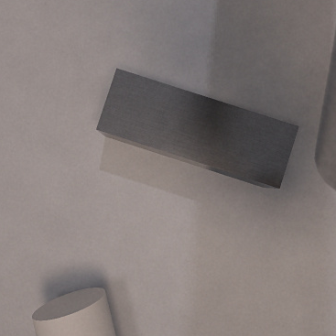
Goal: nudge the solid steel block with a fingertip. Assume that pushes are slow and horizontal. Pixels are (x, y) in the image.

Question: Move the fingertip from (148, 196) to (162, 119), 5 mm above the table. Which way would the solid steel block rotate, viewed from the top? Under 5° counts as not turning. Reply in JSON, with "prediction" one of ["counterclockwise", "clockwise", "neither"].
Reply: {"prediction": "clockwise"}
